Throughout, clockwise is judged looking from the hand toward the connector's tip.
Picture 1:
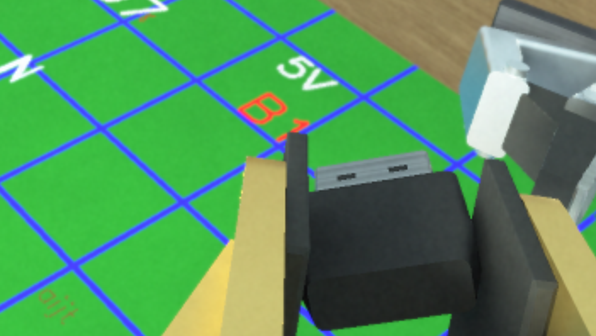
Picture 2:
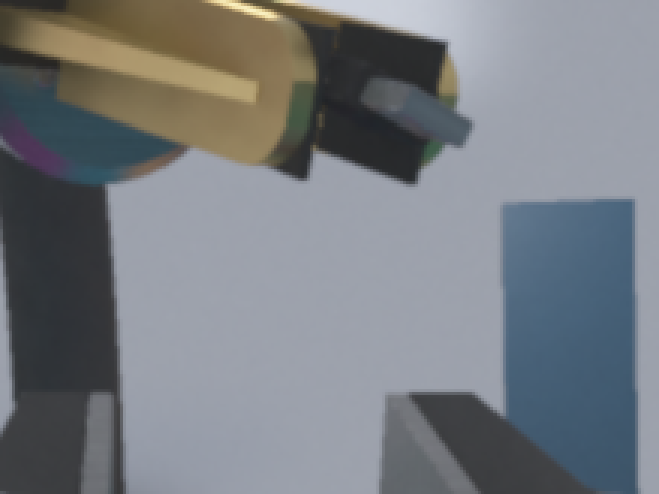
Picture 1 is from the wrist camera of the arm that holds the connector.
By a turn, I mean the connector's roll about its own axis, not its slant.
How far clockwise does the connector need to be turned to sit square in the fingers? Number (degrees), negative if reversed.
19
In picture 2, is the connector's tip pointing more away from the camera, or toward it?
toward
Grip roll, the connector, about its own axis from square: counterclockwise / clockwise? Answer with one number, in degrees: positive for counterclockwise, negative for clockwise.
19
